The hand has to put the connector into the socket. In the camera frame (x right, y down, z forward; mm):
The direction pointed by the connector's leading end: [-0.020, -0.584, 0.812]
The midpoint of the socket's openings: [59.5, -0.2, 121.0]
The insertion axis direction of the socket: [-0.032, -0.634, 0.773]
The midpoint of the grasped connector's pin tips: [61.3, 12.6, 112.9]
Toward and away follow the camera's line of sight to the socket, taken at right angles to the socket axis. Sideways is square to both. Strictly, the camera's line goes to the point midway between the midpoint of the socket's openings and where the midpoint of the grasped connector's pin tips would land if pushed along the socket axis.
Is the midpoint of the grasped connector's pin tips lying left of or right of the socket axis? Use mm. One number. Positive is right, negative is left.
-2
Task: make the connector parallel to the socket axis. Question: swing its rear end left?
yes
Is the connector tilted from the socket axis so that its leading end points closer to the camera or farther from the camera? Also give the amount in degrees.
3° farther
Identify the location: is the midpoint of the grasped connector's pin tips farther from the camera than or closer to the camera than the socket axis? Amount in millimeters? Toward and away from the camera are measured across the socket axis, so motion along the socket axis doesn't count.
5 mm farther
